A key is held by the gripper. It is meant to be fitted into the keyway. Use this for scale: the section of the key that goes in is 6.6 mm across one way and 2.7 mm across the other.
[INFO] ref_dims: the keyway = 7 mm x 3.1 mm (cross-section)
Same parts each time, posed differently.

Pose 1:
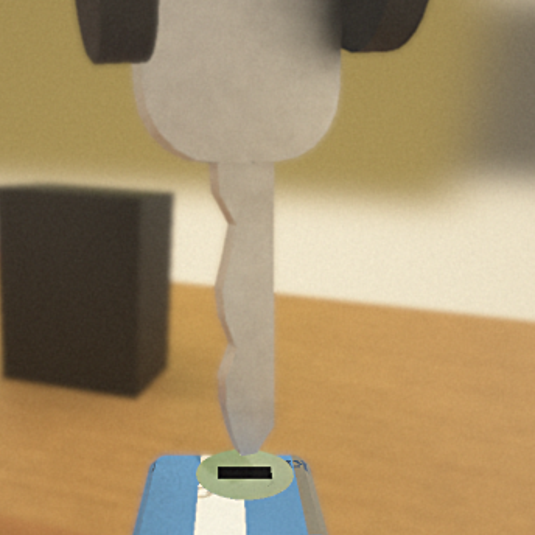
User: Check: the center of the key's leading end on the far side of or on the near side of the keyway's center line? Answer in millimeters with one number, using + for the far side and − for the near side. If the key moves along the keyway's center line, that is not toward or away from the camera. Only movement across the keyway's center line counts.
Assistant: -3.9
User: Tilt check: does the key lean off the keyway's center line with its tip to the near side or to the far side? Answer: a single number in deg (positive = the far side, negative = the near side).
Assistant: -1

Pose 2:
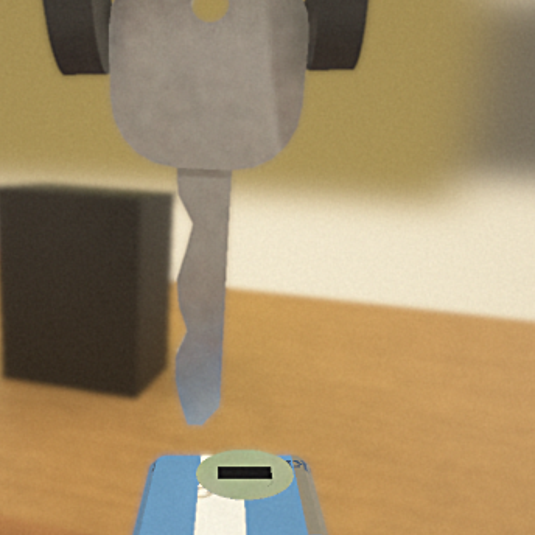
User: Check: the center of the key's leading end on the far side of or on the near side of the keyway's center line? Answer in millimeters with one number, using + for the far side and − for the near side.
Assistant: 5.6
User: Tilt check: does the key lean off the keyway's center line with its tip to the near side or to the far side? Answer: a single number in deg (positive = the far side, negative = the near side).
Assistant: 3
